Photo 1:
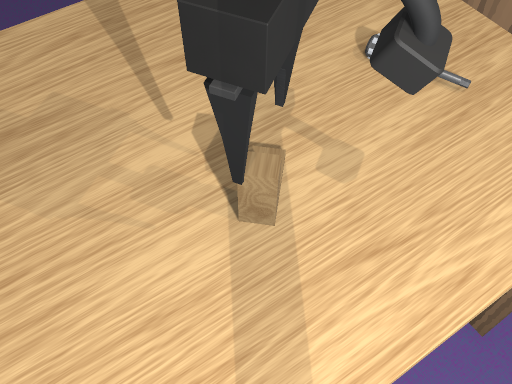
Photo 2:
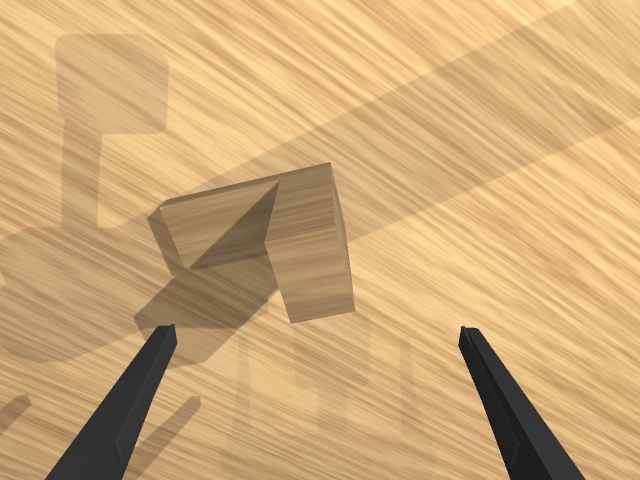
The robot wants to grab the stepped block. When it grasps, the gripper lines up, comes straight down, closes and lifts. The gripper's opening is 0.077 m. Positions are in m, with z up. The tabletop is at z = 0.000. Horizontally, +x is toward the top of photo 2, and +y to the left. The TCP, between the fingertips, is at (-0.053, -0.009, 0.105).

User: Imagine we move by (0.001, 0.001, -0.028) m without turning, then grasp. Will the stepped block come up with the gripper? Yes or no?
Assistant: No

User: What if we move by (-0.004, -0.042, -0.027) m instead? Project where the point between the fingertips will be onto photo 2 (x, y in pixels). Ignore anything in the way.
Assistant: (446, 293)

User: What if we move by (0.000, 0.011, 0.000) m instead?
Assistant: (275, 334)

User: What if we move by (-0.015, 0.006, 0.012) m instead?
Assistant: (293, 408)

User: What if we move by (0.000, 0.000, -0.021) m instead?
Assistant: (318, 293)

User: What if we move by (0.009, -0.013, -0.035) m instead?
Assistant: (357, 245)

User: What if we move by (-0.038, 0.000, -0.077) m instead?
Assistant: (318, 298)

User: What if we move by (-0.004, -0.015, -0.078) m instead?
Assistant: (354, 228)
